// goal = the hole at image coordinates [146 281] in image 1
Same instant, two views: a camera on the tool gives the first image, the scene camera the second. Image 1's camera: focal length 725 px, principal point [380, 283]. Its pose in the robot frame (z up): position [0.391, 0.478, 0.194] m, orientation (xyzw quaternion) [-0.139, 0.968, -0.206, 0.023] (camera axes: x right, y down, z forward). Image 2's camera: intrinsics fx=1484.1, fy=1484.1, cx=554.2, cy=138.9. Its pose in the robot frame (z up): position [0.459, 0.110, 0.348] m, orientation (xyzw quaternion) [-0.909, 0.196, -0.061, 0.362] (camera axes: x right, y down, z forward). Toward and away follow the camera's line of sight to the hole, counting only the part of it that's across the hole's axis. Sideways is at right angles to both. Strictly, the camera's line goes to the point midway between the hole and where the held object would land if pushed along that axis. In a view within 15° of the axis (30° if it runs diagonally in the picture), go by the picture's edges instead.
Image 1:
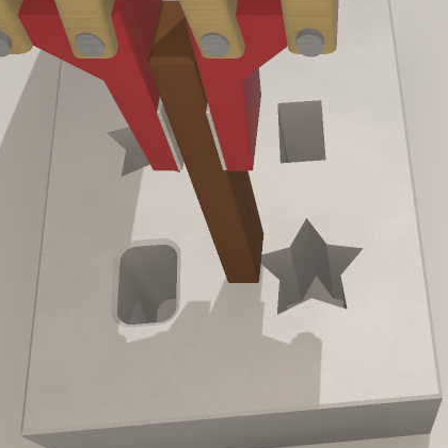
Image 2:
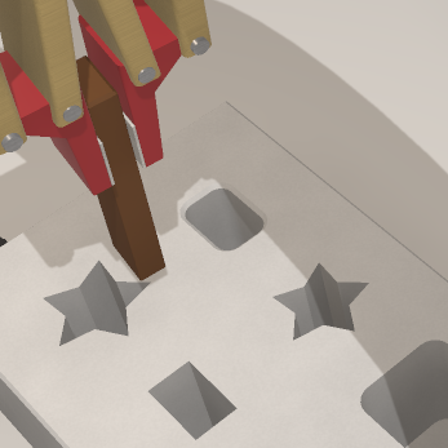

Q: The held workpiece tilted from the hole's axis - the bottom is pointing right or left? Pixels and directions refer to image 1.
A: Left

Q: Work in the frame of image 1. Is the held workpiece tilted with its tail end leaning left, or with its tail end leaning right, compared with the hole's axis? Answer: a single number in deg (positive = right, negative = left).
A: 2

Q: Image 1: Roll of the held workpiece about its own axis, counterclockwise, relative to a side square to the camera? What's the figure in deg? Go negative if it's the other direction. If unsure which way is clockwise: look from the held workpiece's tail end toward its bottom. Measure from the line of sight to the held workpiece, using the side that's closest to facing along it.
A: -19

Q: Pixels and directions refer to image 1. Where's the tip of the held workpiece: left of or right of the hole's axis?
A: Right

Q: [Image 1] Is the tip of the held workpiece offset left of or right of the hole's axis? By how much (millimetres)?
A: Right, 26.5 mm

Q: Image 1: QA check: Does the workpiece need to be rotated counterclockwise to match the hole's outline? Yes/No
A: Yes

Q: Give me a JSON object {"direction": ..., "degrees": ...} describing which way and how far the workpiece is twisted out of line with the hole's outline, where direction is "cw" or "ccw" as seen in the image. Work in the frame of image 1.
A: {"direction": "cw", "degrees": 5}

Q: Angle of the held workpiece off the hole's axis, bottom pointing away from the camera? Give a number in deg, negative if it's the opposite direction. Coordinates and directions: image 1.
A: -6

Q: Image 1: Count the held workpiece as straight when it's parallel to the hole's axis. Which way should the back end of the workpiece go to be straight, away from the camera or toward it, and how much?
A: Toward the camera, 6 degrees.

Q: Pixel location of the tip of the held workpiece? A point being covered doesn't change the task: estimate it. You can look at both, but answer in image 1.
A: [246, 258]

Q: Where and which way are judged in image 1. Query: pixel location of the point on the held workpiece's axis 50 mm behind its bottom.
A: [208, 133]

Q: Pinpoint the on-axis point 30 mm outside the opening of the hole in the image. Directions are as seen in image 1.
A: [110, 230]

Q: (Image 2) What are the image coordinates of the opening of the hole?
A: [223, 216]

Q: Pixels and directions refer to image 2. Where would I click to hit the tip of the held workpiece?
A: [139, 257]

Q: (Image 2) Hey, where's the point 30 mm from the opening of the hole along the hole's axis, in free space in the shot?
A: [203, 148]

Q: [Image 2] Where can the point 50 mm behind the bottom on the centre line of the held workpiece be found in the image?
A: [107, 148]

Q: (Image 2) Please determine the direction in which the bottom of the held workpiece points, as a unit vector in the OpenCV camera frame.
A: [-0.05, 0.63, 0.78]

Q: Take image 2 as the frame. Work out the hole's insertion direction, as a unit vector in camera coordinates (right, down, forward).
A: [0.03, 0.68, 0.73]

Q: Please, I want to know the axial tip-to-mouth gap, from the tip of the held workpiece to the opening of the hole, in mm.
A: 7.3 mm

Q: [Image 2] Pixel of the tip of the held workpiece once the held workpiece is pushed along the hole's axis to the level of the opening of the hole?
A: [145, 272]

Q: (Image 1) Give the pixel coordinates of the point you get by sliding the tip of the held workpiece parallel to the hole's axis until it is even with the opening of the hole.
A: [250, 270]
